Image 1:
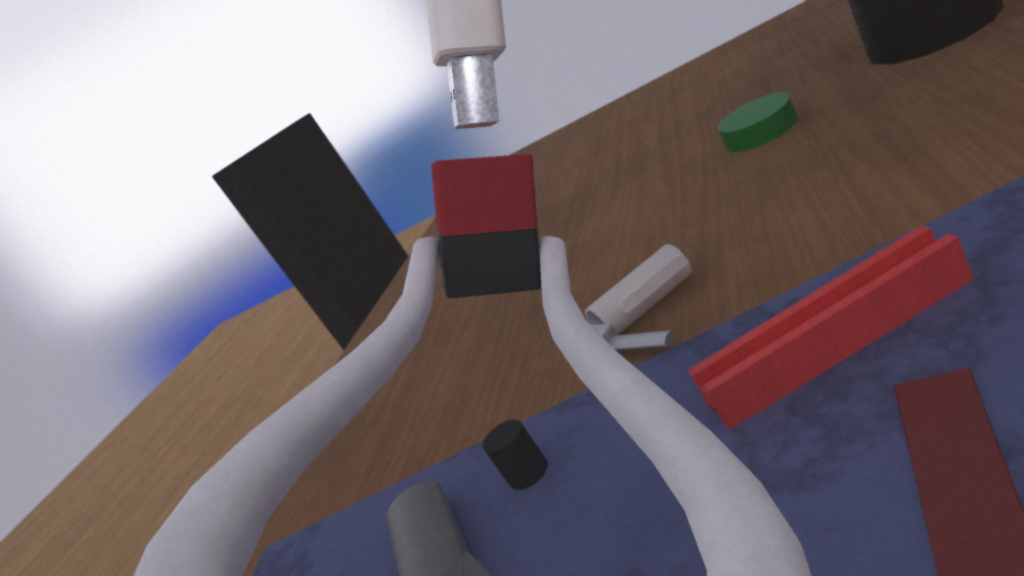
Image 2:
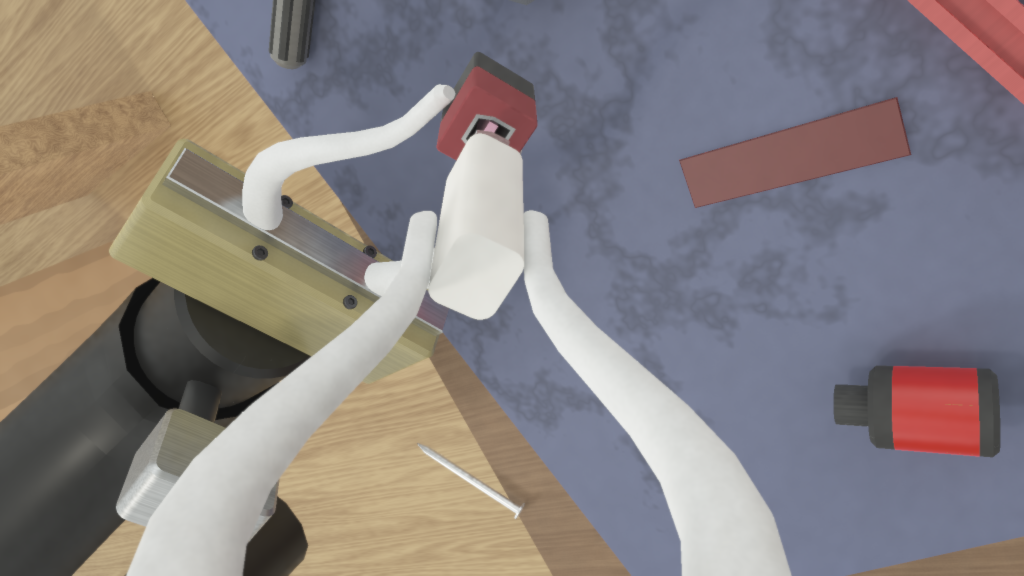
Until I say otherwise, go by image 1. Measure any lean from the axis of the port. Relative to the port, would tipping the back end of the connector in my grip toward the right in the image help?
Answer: Yes
